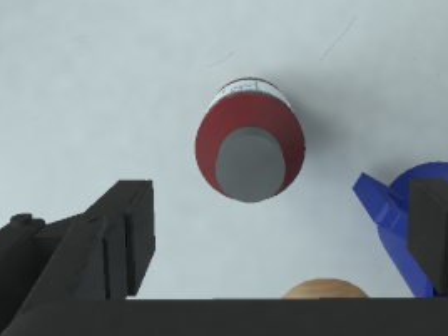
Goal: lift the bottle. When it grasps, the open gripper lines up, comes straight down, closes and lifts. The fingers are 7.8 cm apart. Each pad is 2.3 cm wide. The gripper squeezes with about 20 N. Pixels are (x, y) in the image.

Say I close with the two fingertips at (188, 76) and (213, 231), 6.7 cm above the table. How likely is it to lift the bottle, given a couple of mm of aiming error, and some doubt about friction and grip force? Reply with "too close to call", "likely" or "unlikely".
too close to call
